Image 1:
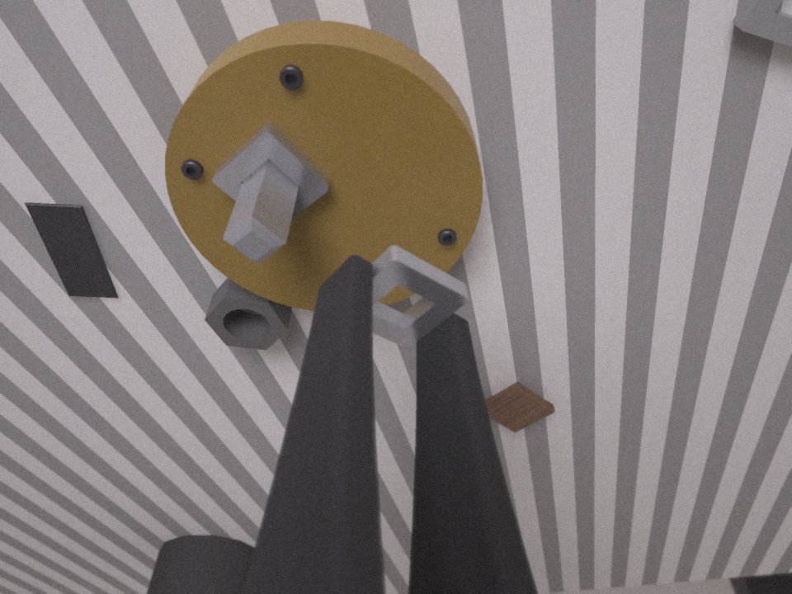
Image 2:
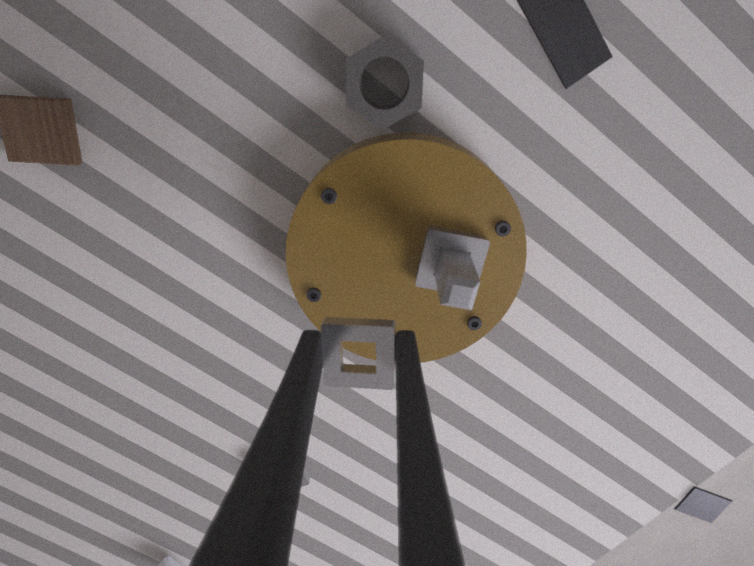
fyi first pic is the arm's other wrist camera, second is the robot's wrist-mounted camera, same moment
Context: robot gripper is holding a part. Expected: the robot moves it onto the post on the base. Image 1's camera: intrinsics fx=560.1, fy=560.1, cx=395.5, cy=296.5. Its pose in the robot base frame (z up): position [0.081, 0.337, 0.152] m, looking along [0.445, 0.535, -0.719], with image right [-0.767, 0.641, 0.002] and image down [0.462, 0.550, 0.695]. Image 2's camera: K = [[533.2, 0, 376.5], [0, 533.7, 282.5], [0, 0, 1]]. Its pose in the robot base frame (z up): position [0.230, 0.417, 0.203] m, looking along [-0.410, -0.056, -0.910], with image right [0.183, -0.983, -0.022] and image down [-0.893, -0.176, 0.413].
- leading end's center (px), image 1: [400, 291]
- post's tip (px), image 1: [252, 246]
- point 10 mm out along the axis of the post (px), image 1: [244, 274]
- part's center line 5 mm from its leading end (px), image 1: [401, 307]
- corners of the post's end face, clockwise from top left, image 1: [232, 245], [251, 230], [273, 247], [254, 261]
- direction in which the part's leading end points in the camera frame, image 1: [-0.07, -0.74, 0.66]
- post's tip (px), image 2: [460, 295]
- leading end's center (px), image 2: [360, 349]
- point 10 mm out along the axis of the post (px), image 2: [464, 309]
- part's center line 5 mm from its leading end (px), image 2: [358, 357]
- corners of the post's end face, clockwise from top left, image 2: [453, 284], [473, 288], [468, 306], [448, 303]
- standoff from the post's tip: 7 mm
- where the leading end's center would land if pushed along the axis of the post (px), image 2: [361, 338]
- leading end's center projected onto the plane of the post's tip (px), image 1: [399, 271]
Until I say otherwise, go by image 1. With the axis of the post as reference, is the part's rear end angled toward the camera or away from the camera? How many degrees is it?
3° away
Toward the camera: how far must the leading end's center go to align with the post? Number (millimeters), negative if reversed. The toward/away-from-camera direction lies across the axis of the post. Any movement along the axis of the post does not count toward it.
2
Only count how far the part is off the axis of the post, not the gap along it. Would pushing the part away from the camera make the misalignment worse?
Yes
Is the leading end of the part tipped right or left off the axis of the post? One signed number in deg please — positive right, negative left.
-4
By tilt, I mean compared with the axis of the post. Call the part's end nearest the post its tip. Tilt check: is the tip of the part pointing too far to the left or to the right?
left
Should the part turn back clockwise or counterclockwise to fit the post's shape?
clockwise
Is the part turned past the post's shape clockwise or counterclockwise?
counterclockwise
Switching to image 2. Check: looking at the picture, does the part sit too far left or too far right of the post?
Too far left
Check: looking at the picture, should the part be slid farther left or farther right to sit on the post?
Farther right
